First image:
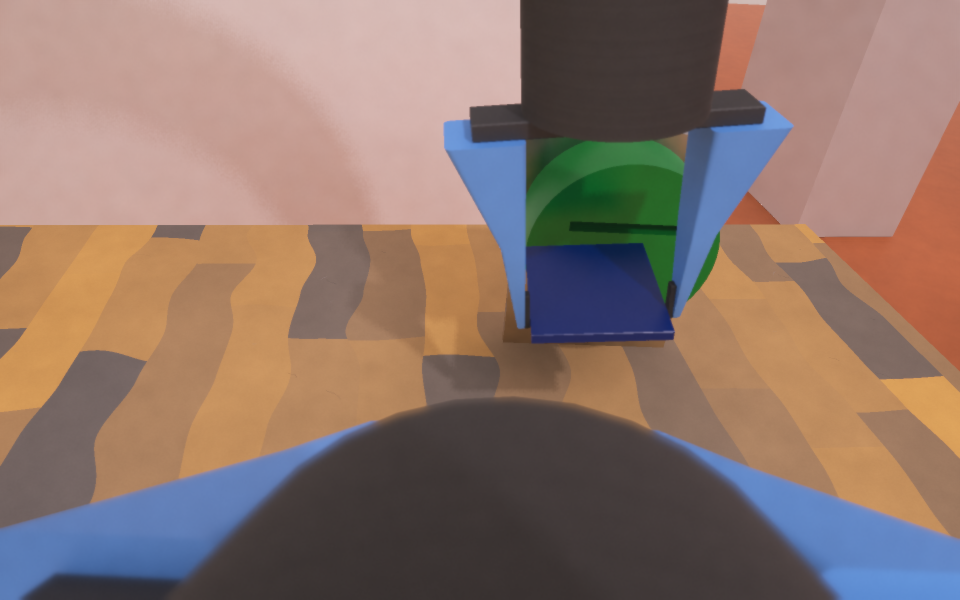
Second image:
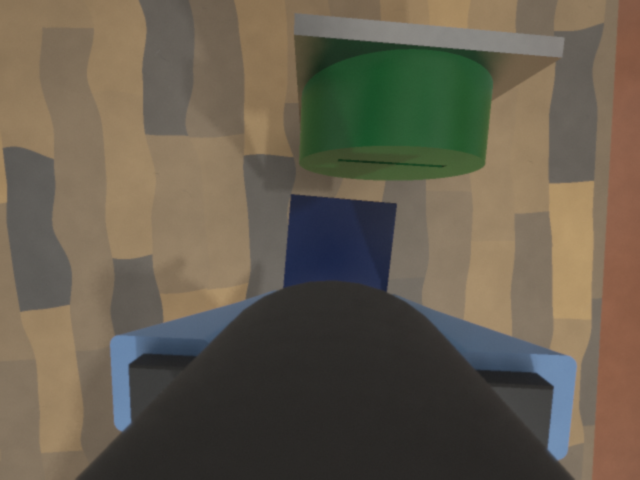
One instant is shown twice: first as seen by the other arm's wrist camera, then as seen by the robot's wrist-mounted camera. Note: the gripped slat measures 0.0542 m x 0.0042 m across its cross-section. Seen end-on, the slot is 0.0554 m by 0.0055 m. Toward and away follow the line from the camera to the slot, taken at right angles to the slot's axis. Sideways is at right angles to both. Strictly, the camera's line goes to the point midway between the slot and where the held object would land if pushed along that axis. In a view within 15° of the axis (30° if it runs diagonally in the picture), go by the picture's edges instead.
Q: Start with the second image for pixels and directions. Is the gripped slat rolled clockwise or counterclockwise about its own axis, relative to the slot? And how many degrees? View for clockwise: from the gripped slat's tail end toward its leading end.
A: Counterclockwise, 6°
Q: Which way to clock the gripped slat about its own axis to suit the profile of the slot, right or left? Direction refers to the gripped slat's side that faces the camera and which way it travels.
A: Right
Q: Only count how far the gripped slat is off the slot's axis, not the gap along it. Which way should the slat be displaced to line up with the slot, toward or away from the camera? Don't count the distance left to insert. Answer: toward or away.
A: away
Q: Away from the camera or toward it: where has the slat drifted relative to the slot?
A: Toward it
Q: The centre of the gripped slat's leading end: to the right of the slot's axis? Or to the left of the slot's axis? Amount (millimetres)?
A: Left, 23.4 mm
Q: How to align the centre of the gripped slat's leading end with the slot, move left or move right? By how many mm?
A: Right, 23.4 mm
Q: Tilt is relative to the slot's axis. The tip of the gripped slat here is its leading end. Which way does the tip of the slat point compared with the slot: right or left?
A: Right
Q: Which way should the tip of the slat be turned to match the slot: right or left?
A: Left
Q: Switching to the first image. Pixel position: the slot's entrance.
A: (625, 228)
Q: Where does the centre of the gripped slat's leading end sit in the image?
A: (583, 248)
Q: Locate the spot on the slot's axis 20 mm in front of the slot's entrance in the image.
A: (634, 249)
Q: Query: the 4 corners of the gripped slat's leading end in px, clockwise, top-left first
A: (524, 246), (642, 242), (641, 250), (524, 253)
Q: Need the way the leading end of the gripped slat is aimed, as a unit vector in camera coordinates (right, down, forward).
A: [0.02, -0.58, 0.81]
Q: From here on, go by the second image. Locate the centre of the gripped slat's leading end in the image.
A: (343, 198)
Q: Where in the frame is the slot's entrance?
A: (391, 163)
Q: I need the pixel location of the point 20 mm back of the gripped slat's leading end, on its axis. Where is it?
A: (339, 237)
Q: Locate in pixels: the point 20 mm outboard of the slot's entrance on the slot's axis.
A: (389, 202)
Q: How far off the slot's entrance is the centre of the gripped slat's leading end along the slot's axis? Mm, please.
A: 19.2 mm
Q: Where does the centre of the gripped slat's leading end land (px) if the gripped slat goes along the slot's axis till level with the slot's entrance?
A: (345, 160)
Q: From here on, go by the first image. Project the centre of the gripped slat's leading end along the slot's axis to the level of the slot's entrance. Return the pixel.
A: (577, 227)
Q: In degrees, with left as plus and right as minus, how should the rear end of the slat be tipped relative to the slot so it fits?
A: -2°
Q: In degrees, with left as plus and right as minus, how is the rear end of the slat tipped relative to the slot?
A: +2°
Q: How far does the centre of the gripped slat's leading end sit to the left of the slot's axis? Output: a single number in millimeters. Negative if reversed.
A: 21.6
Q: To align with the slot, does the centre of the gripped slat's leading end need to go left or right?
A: Right
